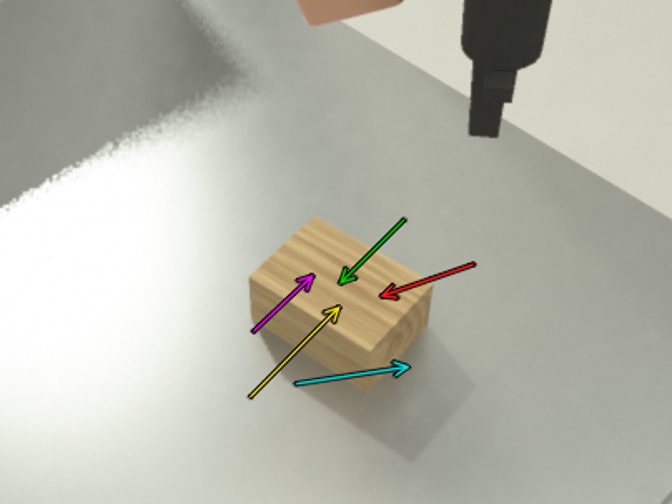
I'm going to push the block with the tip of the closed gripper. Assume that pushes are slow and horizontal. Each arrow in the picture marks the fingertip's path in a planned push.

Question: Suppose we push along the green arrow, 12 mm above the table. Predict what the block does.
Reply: It slides, and turns counterclockwise by about 20° (seen from above).
